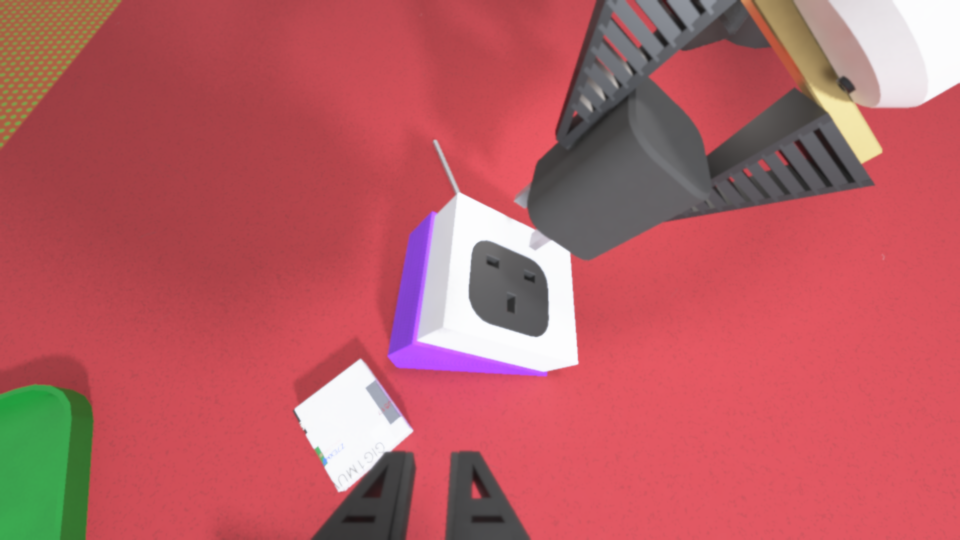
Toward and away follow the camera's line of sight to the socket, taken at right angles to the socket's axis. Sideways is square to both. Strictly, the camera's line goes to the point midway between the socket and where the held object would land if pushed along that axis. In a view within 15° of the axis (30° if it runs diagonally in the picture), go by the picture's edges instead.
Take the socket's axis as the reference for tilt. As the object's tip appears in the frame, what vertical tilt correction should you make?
Tip tilted up
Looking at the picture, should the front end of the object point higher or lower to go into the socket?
higher
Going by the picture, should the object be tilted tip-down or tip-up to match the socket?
tip-up
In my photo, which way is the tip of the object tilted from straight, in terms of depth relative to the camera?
Away from the camera
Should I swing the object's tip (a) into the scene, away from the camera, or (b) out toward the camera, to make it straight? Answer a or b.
b
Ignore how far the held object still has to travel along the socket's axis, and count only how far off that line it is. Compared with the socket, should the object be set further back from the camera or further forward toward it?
Further forward
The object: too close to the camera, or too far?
Too far
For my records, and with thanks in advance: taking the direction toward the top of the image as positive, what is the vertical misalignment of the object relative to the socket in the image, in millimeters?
+17 mm
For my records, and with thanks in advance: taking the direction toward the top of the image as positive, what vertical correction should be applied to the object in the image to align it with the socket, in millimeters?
-17 mm
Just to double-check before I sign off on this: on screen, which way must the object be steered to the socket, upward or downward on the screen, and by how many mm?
Downward, 17 mm
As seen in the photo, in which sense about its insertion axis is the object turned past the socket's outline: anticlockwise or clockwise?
clockwise
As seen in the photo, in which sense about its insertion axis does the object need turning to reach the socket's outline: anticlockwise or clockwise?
anticlockwise
